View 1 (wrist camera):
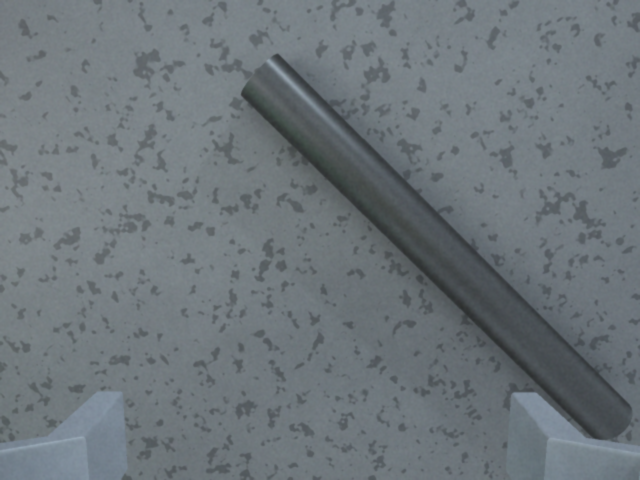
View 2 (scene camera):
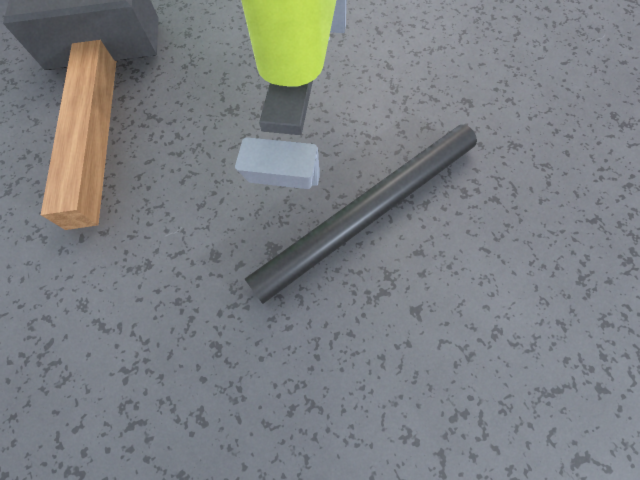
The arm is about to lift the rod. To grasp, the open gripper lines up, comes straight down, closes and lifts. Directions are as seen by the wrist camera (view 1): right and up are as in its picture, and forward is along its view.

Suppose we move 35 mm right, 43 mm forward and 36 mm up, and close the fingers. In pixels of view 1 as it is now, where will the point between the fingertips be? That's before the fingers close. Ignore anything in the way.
(414, 287)

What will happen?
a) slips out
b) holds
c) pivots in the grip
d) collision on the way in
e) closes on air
b

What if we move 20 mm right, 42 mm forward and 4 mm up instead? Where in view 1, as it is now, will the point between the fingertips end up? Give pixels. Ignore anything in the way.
(375, 376)
